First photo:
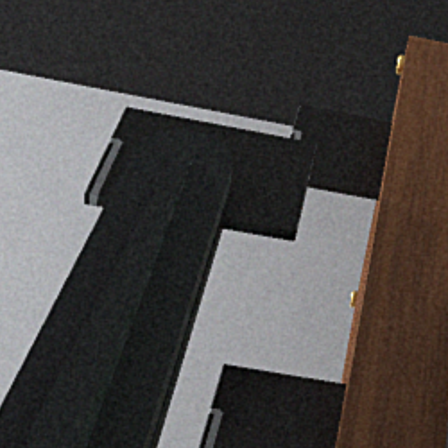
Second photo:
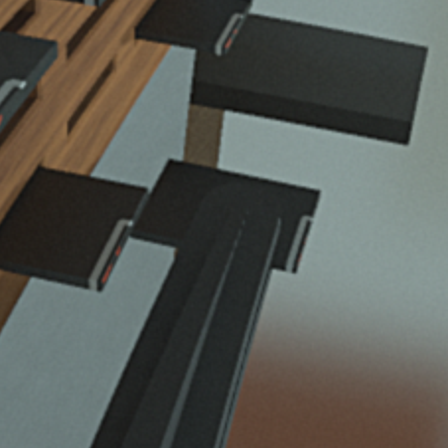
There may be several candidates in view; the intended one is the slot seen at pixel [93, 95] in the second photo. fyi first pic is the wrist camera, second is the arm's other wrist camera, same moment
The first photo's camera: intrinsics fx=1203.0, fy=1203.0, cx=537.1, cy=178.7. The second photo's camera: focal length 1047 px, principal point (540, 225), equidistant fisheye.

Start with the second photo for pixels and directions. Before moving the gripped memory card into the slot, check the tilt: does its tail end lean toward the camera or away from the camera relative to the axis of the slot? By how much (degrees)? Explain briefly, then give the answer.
If it were straight, the gripped memory card would be seen about 77° from end-on
It's seen about 76° from end-on
Its tail end leans 77 - 76 = 1° toward the camera, so its leading end points away from the camera
=> Toward, 1°

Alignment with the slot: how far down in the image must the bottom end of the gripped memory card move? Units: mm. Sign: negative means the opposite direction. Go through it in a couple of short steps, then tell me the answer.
Leading end at (149, 196), slot at (93, 95)
Gap along the axis ≈ 12.1 mm
Pushed straight in, it lands at (91, 184)
Its miss has a component of 87.6 px down in the image
Scale that way ≈ 5.34 px/mm
Offset = 87.6 / 5.34 = 16.4 mm
=> -16.4

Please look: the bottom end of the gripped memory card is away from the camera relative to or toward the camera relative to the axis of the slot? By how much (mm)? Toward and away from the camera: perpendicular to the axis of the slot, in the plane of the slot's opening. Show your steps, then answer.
The second photo: leading end at (149, 196), slot at (93, 95)
The first photo: leading end at (306, 190), slot at (364, 283)
Let g be the gap along the axis, d the offset away from the second photo's camera, and s the offset downward in the second photo
s ≈ 16.4 mm
In the second photo it looks 14.3 mm out along the axis: 0.95 g + 0.3 d - 0.01 s = 14.3
In the first photo it looks -13.2 mm across the axis (down is positive): -0.98 d - 0.22 s = -13.2
Solving: g = 12.1 mm, d = 9.8 mm
=> Away, 9.8 mm
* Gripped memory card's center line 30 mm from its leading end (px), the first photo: (118, 155)
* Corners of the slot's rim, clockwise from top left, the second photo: (116, 55), (115, 71), (68, 140), (68, 123)
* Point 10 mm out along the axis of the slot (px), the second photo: (143, 105)
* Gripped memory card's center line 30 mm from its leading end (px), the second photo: (299, 228)
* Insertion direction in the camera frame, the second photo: [-0.97, -0.19, -0.14]
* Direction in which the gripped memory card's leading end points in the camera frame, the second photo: [-0.97, -0.20, -0.13]
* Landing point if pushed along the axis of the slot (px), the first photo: (380, 204)
